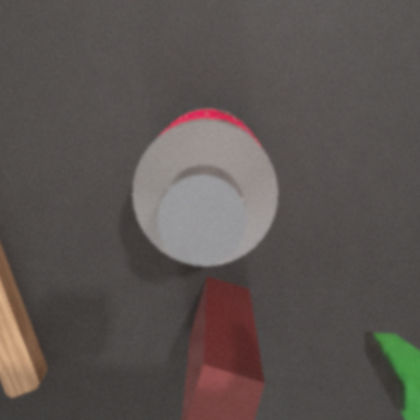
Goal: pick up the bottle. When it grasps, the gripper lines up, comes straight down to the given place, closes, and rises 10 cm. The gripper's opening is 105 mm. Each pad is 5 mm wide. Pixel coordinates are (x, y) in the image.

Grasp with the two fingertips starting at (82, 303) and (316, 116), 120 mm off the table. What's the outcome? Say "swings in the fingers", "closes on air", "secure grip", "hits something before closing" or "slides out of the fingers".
secure grip
